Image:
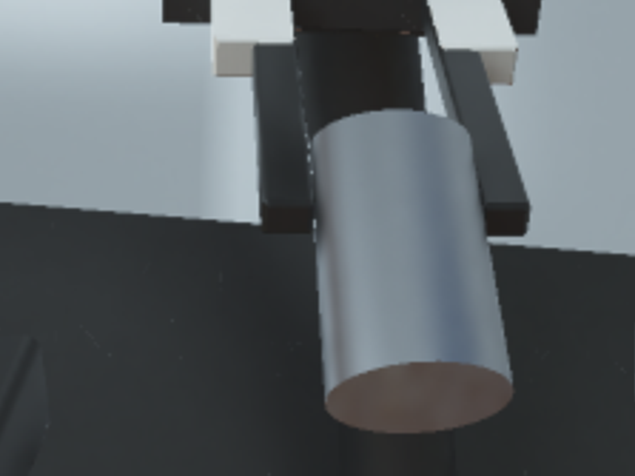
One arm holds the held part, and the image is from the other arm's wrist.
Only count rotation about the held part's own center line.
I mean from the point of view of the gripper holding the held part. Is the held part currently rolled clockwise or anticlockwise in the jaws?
clockwise
